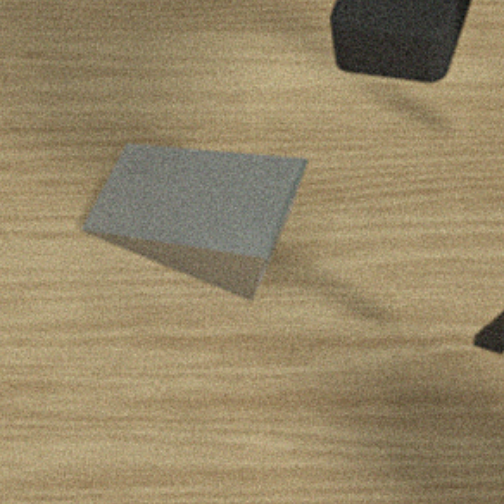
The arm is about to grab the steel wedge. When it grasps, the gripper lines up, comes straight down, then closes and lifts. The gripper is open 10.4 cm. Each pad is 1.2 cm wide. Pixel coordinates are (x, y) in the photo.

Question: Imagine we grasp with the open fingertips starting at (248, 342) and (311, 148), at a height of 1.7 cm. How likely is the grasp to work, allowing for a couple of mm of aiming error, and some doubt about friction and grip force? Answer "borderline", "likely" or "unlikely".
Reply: borderline
